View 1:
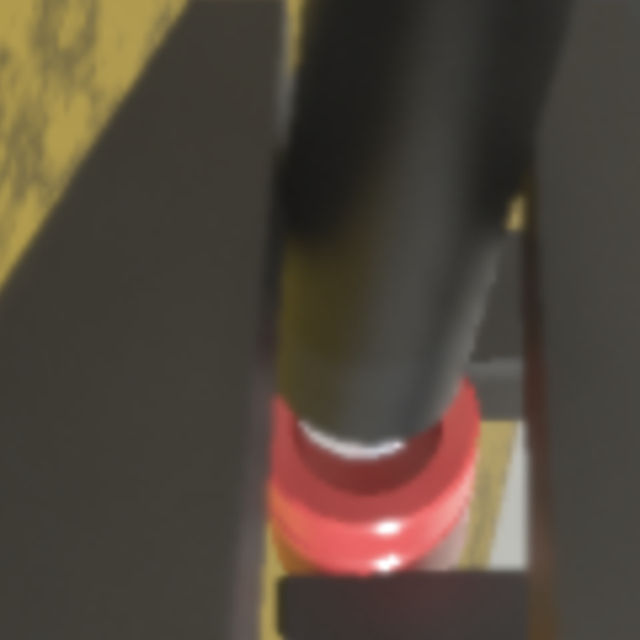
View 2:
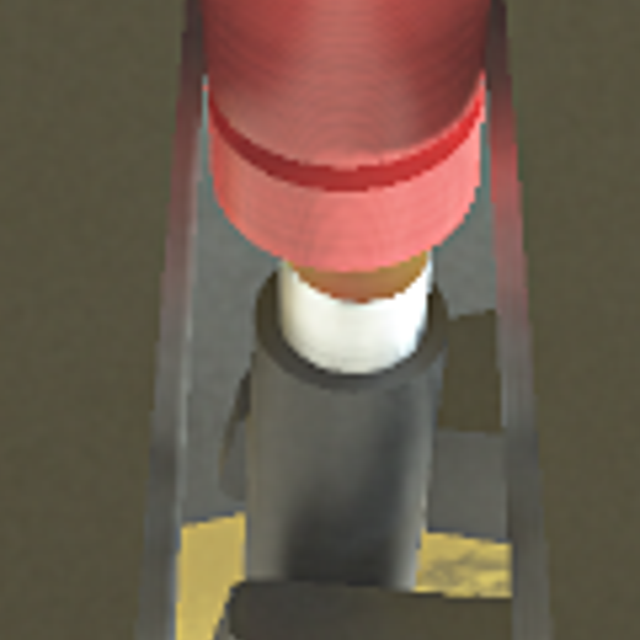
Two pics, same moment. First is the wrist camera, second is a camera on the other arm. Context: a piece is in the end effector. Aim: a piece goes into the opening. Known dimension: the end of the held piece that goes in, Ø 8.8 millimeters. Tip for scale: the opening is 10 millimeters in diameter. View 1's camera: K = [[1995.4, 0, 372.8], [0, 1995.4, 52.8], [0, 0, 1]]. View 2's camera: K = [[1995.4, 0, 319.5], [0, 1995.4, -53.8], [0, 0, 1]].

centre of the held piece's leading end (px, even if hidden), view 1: [359, 391]
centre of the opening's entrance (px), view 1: [366, 420]
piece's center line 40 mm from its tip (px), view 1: [428, 40]
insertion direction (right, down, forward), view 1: [0.00, 0.49, 0.87]
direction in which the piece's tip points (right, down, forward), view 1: [-0.08, 0.54, 0.84]
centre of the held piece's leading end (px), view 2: [357, 249]
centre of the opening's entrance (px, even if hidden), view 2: [344, 169]
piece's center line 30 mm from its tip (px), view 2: [330, 558]
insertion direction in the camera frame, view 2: [-0.01, -0.73, -0.68]
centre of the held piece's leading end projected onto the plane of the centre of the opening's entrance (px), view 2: [358, 164]
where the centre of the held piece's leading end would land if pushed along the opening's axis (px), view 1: [360, 431]
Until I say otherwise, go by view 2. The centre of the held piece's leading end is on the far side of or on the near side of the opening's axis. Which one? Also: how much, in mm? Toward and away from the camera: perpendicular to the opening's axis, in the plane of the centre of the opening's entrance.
far side, 0.4 mm
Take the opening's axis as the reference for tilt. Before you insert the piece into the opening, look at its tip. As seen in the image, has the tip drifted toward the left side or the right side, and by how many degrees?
The right side, 3 degrees
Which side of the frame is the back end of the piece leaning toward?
Left
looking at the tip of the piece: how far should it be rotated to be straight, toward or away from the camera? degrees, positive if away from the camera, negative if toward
-5°
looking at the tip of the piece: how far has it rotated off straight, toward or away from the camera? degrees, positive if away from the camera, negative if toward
+5°
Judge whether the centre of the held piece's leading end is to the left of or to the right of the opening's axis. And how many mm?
right, 0.7 mm
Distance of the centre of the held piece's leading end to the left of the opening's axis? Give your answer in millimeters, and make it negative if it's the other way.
-0.7
